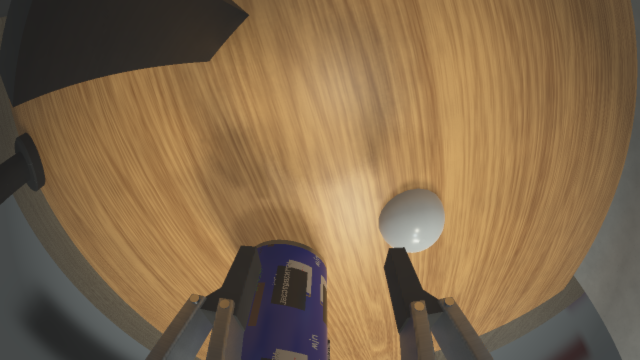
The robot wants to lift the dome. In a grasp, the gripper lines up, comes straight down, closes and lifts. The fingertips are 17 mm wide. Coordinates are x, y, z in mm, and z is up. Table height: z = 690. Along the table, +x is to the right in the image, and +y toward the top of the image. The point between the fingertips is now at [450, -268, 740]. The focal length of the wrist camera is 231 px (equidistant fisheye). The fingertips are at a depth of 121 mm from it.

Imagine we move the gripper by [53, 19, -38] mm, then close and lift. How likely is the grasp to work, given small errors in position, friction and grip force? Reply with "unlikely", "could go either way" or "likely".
unlikely

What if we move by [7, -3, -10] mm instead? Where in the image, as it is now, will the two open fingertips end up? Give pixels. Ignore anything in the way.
[275, 249] and [393, 249]
